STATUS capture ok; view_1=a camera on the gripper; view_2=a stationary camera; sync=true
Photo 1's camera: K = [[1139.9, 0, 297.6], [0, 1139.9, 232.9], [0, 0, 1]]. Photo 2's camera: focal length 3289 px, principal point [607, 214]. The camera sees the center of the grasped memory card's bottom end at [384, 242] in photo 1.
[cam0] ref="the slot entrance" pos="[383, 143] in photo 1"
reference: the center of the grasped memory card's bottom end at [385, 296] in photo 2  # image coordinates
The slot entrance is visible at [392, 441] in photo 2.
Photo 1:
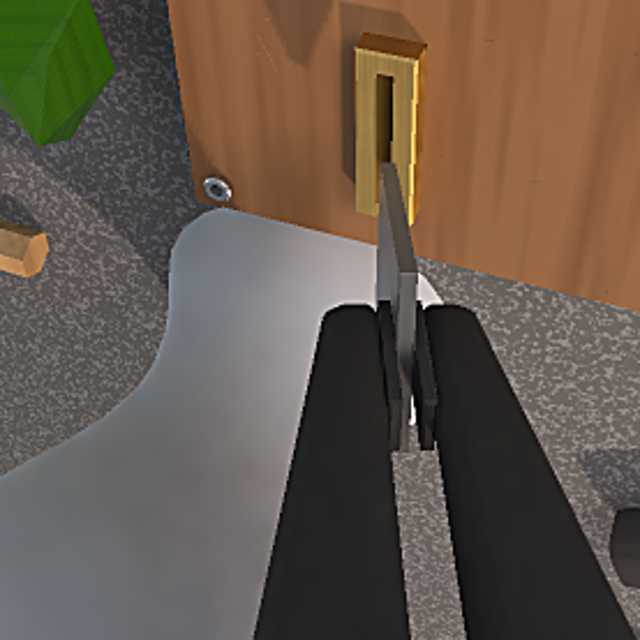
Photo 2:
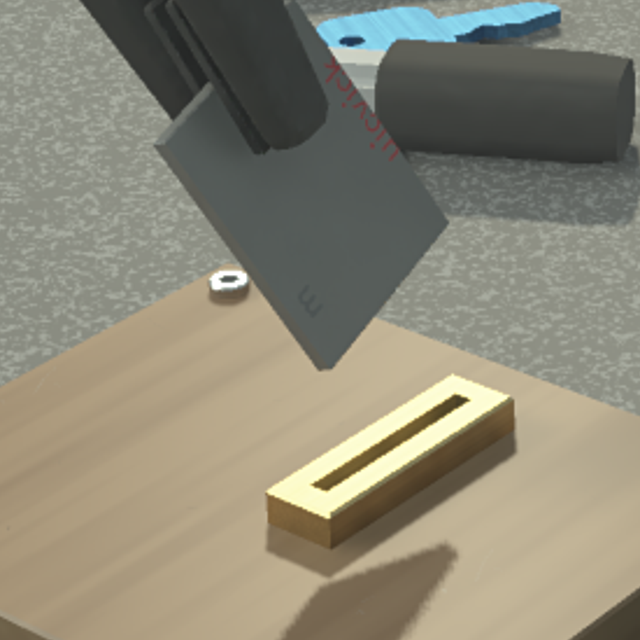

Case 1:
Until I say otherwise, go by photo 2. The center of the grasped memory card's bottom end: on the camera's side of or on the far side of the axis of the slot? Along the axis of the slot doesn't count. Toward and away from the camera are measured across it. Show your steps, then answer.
Photo 2: leading end at [385, 296], slot at [392, 441]
Photo 1: leading end at [384, 242], slot at [383, 143]
Let g be the gap along the axis, d the offset away from photo 2's camera, and s the offset to the right in photo 2
s ≈ 0.1 mm
In photo 2 it looks 15.7 mm out along the axis: 0.86 g + 0.51 d = 15.7
In photo 1 it looks 6.6 mm across the axis (right is positive): 0.89 d - 0.46 s = 6.6
Solving: g = 13.8 mm, d = 7.5 mm
Answer: Far side
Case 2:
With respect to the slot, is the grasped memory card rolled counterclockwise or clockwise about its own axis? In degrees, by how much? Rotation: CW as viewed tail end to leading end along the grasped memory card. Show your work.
Across its leading end, its midline runs from [325, 371] to [444, 224]
Matched to the slot, that would run from [323, 371] to [445, 224]
So it's rolled about 1° counterclockwise
Answer: Counterclockwise, 1°
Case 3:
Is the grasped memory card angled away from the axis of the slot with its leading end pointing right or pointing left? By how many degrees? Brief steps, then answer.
Leading end at [385, 296]
20 mm back along its center line: [286, 156]
If it were straight, that would be at [377, 130]
The difference has a component of 92.6 px left
At about 9.42 px/mm, that's 92.6 / 9.42 = 9.8 mm
Its tail end leans asin(9.8 / 20) = 29° that way, so its leading end points right
Answer: Right, 29°
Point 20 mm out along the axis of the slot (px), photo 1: [334, 235]
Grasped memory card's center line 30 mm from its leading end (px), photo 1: [402, 358]
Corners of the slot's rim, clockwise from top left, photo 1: [376, 73], [393, 76], [390, 206], [375, 202]
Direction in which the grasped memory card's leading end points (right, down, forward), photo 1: [0.00, -0.43, 0.90]
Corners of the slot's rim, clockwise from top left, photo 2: [308, 485], [455, 392], [472, 399], [326, 492]
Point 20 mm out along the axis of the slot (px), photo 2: [384, 278]
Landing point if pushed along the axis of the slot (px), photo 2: [391, 407]
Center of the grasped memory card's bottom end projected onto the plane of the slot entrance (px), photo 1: [415, 179]
